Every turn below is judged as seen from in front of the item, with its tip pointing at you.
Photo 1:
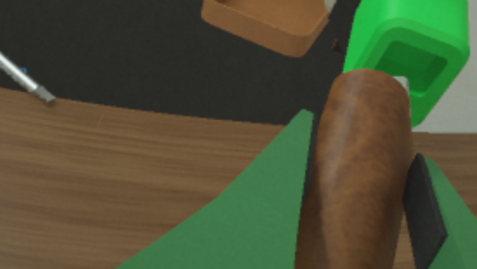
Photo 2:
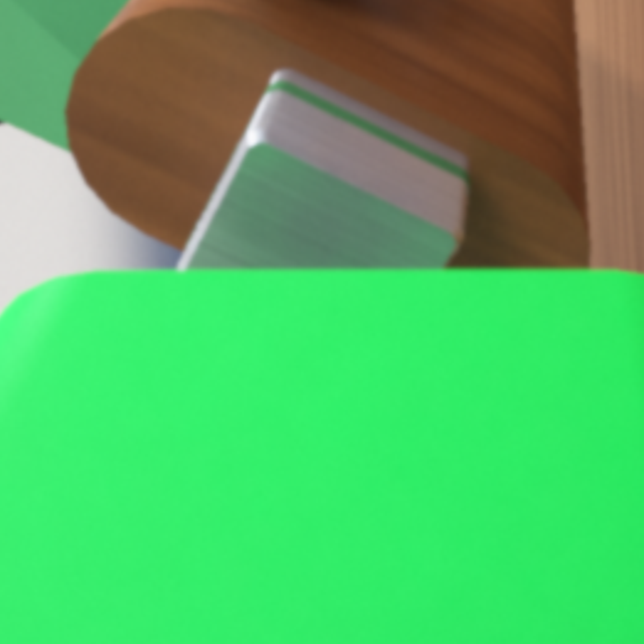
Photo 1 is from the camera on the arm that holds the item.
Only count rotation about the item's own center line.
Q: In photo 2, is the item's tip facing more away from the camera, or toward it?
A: Toward

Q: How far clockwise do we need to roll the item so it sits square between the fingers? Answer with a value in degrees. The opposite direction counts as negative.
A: -28

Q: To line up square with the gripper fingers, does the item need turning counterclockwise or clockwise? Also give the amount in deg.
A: 28° counterclockwise

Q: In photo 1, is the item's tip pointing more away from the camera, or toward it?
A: Away
